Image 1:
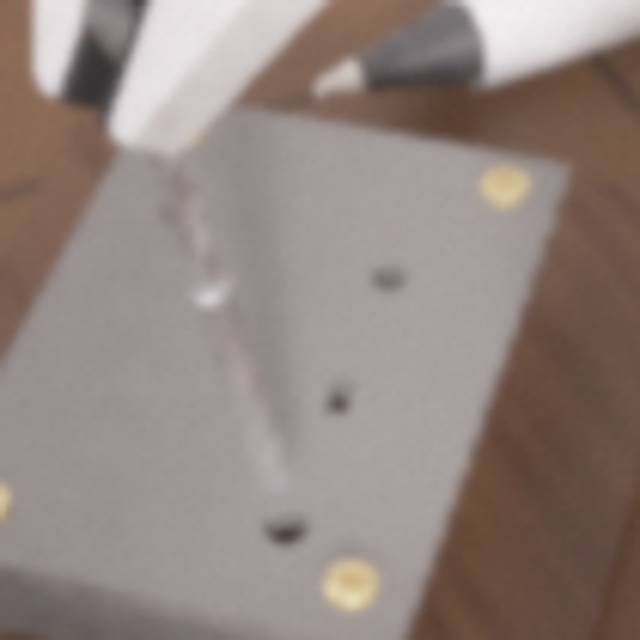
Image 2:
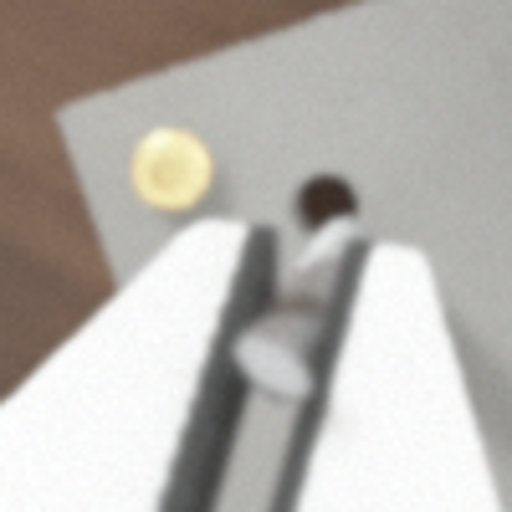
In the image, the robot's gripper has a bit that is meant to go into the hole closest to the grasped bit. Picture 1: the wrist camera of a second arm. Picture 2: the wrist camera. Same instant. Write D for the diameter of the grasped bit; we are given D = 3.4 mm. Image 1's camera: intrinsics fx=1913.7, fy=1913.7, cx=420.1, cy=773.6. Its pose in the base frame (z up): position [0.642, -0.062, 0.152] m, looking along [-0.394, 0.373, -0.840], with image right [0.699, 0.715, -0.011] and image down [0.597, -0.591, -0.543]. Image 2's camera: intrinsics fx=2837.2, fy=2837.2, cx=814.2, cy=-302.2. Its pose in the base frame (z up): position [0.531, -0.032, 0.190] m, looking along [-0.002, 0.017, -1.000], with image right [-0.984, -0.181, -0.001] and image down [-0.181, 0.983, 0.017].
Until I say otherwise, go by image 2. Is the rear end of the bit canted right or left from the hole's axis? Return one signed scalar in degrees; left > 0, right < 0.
-6
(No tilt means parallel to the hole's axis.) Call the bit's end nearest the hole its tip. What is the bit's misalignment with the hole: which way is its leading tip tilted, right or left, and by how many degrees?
Left, 6 degrees
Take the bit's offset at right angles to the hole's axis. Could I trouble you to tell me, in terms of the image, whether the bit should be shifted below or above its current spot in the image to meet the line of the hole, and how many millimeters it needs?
Above, 2 mm
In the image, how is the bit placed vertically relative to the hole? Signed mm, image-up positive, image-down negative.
-2 mm
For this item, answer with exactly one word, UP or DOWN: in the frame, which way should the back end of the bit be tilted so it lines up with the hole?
DOWN
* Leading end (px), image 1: [278, 480]
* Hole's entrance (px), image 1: [286, 525]
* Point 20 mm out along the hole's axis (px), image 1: [269, 362]
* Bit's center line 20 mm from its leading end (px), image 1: [220, 319]
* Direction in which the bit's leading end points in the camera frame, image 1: [0.17, 0.51, 0.85]
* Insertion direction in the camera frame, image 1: [0.01, 0.54, 0.84]
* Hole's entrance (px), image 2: [325, 208]
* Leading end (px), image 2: [347, 247]
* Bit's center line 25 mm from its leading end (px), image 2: [319, 293]
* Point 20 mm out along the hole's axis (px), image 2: [258, 283]
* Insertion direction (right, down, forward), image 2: [0.00, -0.02, 1.00]
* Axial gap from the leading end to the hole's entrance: 3 mm
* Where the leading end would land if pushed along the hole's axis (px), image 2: [356, 236]
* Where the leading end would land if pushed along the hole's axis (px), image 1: [281, 504]
